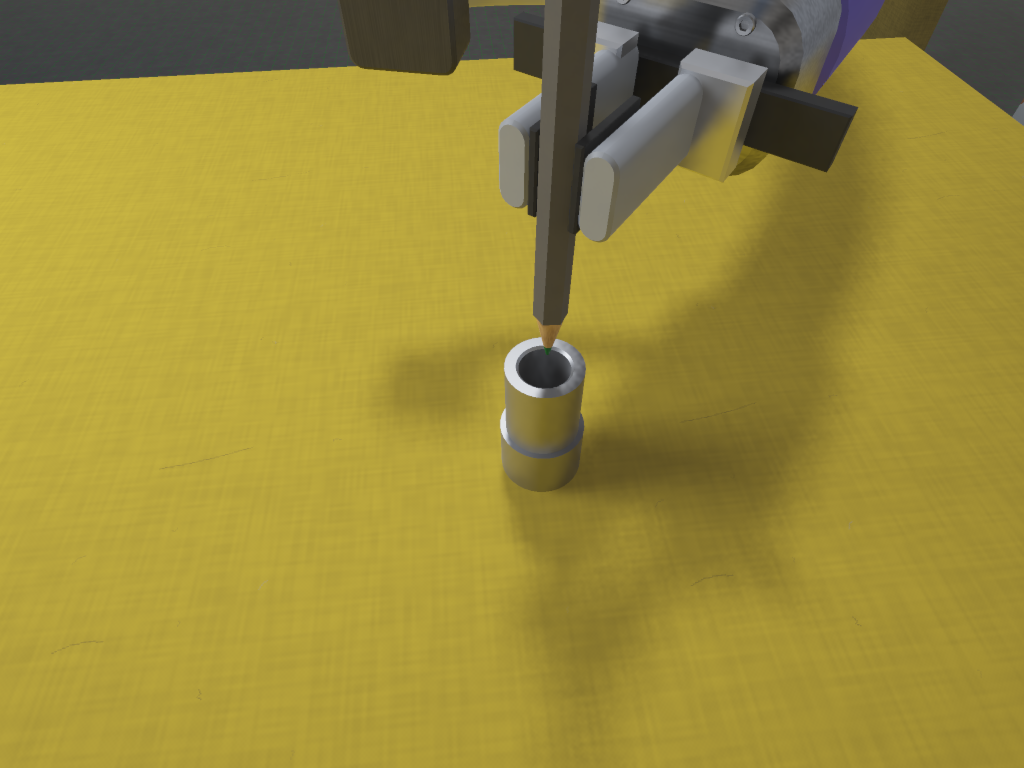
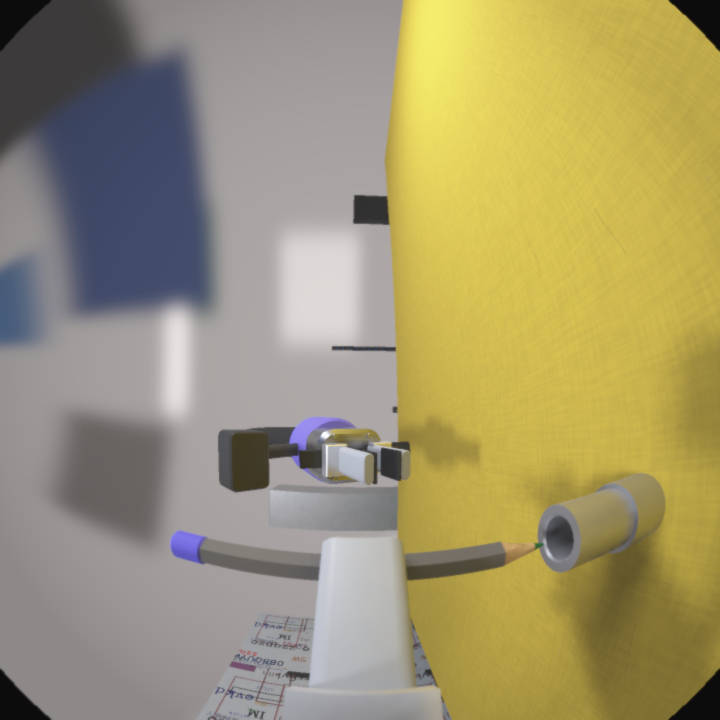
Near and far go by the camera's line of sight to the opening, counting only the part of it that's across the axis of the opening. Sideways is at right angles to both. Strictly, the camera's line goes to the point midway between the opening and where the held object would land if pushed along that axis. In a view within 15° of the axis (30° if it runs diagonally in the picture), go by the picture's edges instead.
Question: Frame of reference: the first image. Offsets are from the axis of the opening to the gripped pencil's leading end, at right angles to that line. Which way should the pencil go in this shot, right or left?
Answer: It should go left.

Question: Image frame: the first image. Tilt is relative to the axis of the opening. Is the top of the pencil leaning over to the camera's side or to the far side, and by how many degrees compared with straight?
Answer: To the camera's side, 2 degrees.

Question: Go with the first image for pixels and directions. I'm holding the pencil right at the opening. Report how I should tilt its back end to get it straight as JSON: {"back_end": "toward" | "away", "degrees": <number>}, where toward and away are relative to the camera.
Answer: {"back_end": "away", "degrees": 2}

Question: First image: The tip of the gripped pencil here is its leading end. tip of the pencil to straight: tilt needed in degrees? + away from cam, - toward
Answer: -2°
